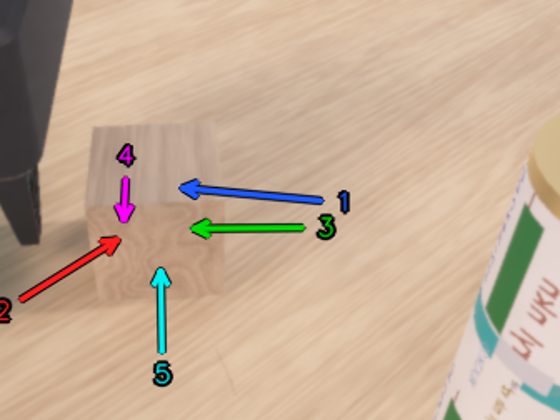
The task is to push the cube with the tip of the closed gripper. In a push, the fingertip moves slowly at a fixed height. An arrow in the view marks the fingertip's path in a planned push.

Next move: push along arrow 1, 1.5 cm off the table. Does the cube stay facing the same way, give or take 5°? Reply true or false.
false
